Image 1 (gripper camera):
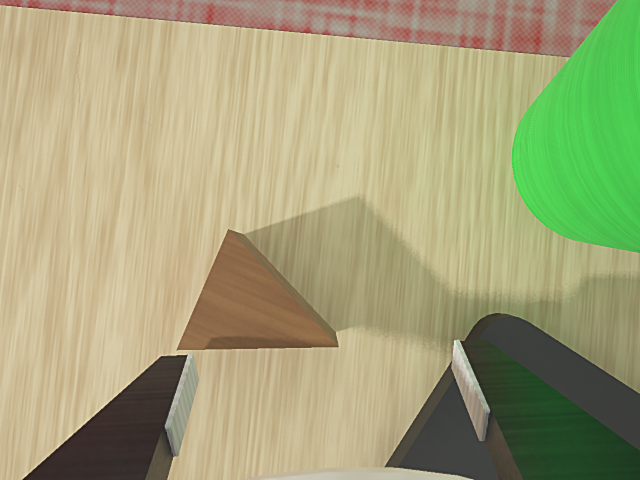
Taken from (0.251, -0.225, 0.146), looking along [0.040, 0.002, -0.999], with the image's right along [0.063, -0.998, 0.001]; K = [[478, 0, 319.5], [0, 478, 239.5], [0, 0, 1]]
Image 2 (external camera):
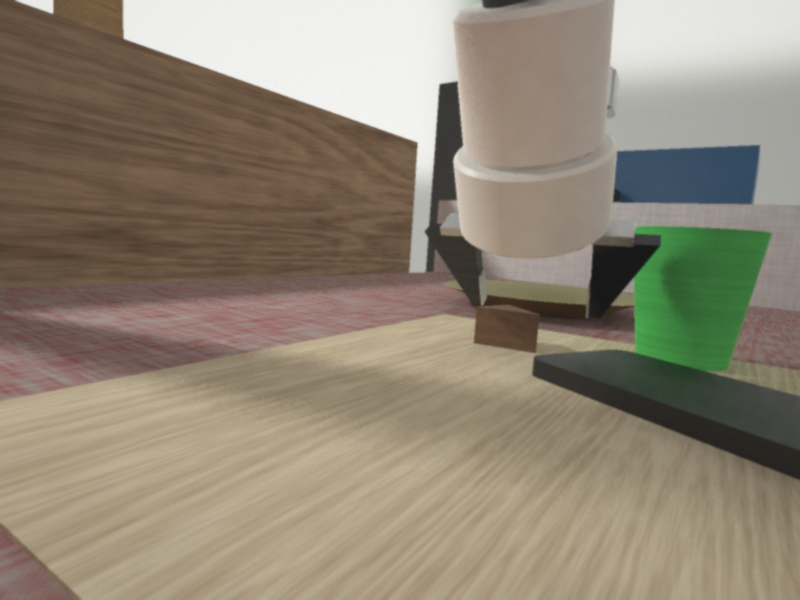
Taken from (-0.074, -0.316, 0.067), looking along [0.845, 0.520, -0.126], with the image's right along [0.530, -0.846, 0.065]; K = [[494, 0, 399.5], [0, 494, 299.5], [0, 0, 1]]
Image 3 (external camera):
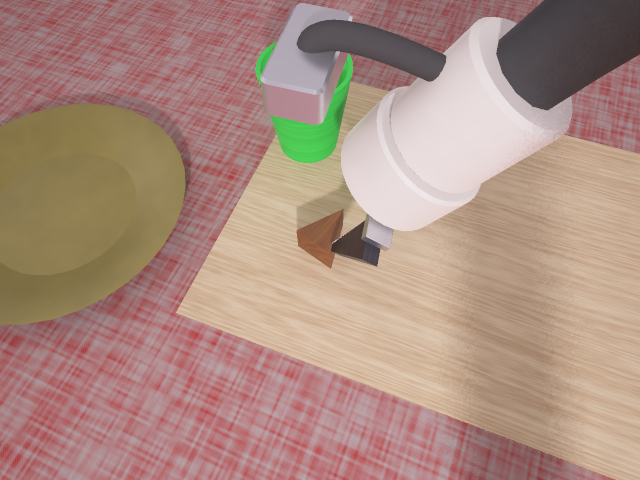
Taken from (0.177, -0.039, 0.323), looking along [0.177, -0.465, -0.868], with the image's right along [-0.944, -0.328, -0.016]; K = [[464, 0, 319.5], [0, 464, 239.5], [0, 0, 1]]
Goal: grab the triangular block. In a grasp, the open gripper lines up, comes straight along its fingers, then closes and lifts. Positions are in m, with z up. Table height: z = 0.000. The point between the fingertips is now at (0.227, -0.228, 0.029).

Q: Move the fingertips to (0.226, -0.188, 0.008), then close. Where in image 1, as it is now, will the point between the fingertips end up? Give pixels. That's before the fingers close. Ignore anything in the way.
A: (184, 338)

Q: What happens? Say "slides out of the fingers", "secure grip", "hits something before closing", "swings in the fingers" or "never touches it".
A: hits something before closing
